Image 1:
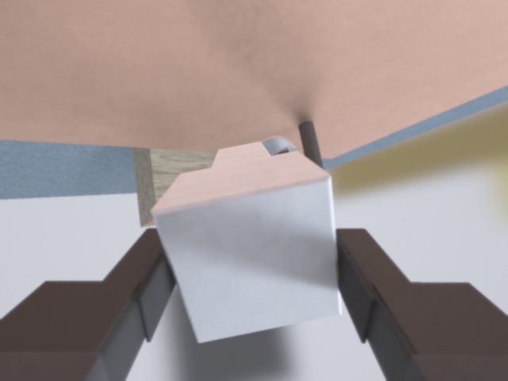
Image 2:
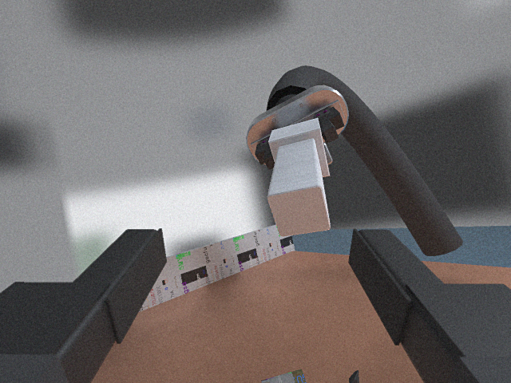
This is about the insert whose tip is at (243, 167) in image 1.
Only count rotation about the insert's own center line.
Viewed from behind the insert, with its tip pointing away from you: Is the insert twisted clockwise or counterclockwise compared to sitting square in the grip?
Counterclockwise
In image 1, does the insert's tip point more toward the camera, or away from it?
Away
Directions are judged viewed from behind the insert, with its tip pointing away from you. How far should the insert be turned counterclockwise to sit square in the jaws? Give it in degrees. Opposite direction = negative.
-10
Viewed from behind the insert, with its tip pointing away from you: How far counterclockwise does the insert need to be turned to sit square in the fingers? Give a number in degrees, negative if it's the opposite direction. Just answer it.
-10
